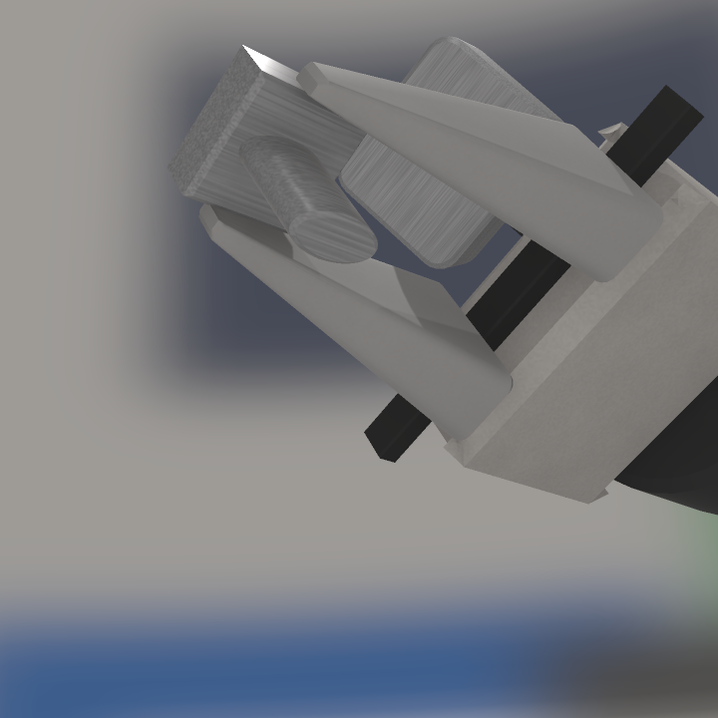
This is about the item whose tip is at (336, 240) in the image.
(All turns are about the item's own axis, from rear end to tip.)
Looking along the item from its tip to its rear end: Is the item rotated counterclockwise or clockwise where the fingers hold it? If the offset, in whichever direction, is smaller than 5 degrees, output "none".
none
